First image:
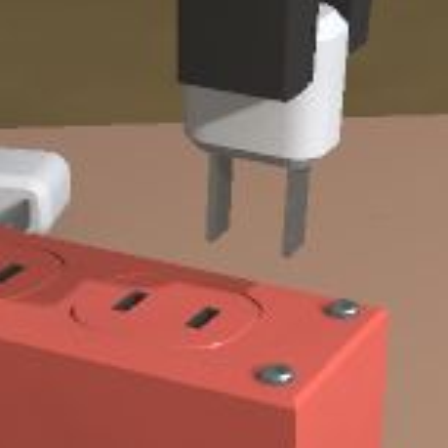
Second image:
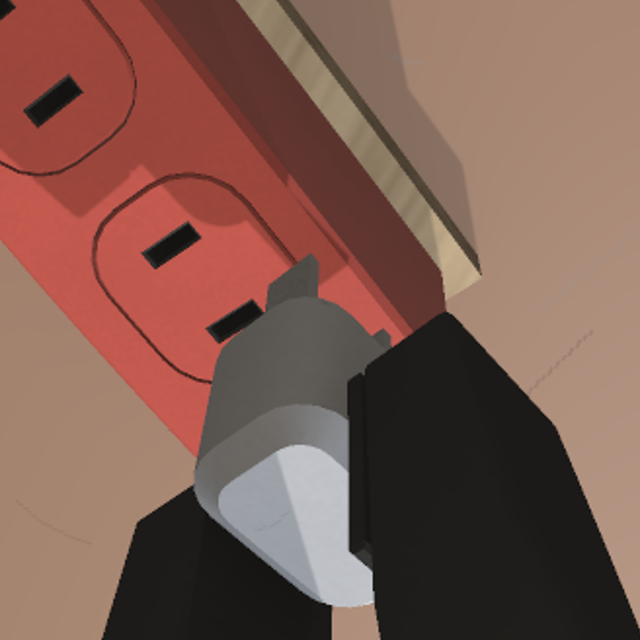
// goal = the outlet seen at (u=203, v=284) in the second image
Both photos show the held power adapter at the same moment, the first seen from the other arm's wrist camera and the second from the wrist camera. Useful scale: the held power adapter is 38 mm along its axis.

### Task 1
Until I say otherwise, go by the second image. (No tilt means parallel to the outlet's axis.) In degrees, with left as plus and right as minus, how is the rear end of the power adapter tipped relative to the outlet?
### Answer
-2°

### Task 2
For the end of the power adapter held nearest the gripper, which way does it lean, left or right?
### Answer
right

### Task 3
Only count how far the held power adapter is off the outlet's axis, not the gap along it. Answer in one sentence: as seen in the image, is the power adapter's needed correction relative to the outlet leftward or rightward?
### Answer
Its needed correction is leftward.

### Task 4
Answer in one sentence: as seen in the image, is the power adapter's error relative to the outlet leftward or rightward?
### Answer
Its error is rightward.

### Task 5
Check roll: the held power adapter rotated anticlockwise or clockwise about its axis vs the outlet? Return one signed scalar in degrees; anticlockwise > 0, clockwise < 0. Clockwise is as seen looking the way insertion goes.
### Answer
4

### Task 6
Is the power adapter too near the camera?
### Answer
Yes

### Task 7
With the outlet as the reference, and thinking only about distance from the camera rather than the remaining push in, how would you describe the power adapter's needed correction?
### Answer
Further from the camera
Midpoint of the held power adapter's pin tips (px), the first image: x=254, y=243
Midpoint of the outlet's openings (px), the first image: x=166, y=309
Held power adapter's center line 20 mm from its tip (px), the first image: x=262, y=121
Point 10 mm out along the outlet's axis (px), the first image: x=165, y=249
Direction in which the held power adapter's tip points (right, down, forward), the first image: [-0.08, 0.89, 0.44]
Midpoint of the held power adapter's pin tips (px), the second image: x=330, y=309
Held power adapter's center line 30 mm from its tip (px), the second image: x=327, y=473
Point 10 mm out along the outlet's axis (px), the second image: x=190, y=323
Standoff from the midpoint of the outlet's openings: 7.8 mm
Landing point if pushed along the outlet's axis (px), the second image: x=333, y=279
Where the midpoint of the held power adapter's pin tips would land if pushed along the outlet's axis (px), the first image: x=254, y=288
